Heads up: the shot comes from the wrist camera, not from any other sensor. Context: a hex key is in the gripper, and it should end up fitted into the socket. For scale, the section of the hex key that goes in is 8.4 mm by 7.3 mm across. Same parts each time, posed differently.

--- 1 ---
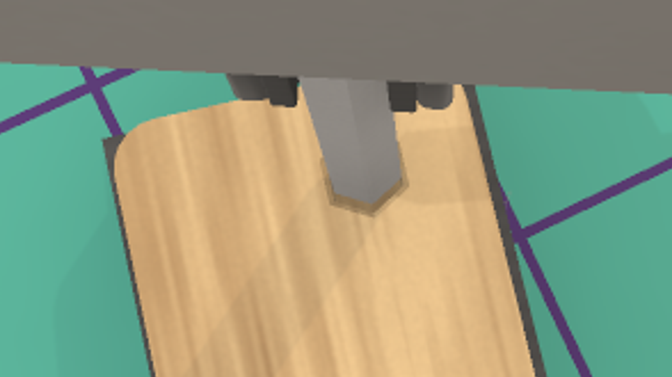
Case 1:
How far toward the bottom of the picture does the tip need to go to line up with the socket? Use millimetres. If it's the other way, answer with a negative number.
0
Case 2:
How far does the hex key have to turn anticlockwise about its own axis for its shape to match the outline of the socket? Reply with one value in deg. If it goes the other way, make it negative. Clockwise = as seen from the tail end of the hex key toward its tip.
0
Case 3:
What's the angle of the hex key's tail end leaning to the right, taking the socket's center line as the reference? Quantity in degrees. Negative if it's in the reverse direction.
0
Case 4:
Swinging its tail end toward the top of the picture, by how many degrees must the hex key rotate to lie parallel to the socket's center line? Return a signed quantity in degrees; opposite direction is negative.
0
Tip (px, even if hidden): (364, 167)
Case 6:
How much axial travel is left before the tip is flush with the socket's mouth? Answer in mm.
Can't tell exactly when looking along the axis: roughly 0 to 13 mm. A look from the side would settle it.

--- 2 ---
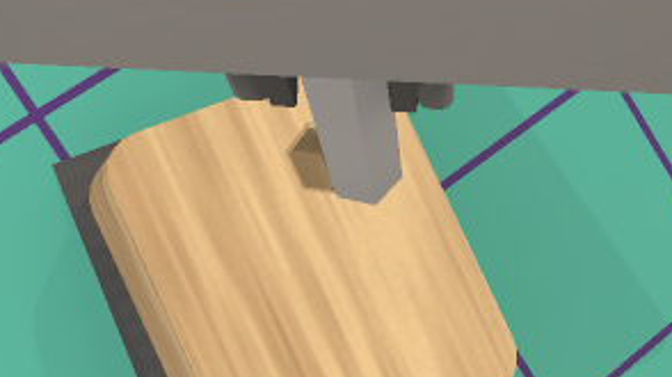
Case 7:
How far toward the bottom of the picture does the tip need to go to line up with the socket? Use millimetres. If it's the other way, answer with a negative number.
-10
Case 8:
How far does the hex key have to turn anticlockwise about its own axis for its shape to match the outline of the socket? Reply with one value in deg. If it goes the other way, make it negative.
9
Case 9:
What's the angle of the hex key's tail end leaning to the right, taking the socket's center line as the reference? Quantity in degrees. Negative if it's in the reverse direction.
-21
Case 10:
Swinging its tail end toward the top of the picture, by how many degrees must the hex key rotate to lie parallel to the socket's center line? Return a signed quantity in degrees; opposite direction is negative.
5
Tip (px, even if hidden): (364, 169)
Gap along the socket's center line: 28 mm

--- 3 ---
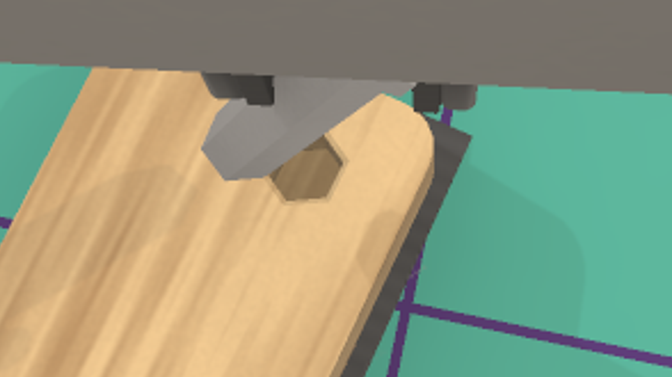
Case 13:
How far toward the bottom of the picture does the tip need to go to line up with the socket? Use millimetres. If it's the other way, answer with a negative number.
0
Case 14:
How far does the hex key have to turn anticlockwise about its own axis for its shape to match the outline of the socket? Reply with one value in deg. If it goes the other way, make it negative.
-3
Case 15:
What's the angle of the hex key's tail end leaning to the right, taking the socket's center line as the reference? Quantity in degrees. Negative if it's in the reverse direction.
18
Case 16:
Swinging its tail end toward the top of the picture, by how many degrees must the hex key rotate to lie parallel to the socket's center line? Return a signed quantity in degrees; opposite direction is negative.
2
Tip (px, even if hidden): (239, 146)
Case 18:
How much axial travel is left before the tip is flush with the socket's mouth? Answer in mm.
Can't tell exactly when looking along the axis: roughly 0 to 20 mm. A look from the side would settle it.

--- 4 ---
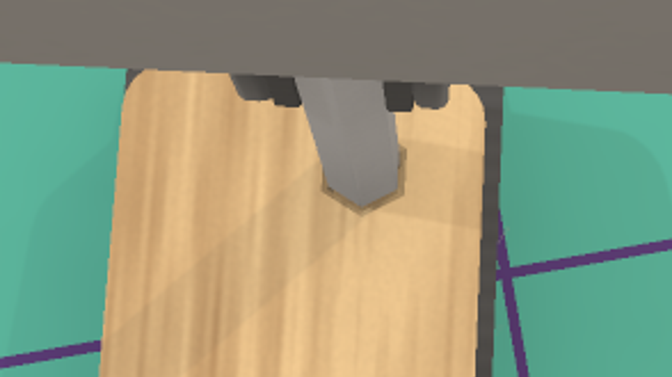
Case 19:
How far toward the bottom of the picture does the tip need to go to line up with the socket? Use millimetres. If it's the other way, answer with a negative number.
0
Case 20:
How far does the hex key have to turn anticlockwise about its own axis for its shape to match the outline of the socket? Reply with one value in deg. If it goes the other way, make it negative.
0
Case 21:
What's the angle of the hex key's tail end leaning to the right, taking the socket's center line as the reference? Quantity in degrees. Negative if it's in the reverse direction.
0
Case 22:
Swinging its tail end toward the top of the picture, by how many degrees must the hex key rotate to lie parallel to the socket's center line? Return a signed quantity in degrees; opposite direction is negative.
0
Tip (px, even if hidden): (364, 169)
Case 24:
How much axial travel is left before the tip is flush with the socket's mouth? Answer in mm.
Can't tell exactly when looking along the axis: roughly 0 to 10 mm. A look from the side would settle it.
